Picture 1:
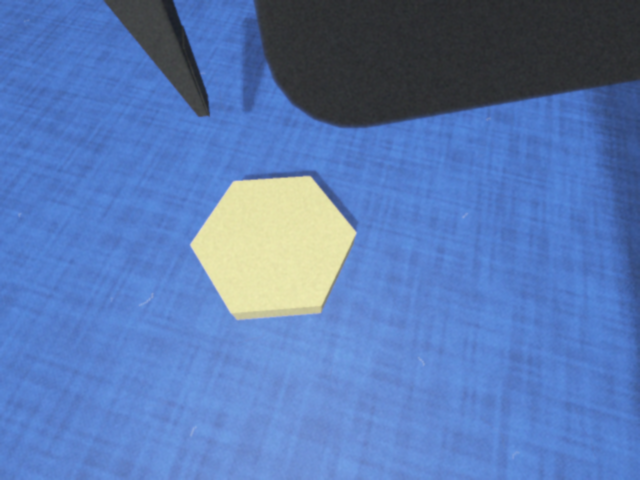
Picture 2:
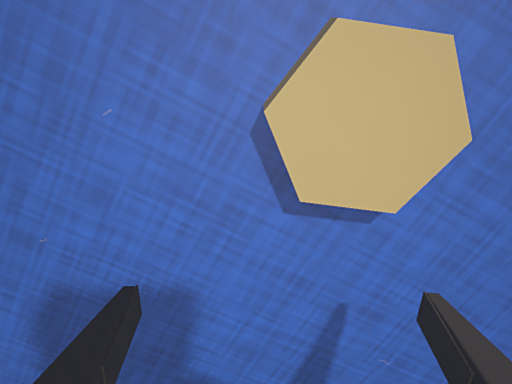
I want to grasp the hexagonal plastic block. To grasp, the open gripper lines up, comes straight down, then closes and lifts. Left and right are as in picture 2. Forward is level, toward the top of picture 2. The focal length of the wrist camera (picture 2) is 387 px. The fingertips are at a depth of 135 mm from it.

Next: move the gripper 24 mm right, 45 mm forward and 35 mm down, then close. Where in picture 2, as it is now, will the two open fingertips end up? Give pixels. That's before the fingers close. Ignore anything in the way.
(214, 143) and (469, 149)

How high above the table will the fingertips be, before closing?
8 mm

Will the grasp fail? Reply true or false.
false

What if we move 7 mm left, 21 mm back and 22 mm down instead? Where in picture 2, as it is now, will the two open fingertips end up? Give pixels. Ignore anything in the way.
(143, 304) and (373, 309)

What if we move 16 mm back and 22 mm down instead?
(160, 293) and (392, 298)
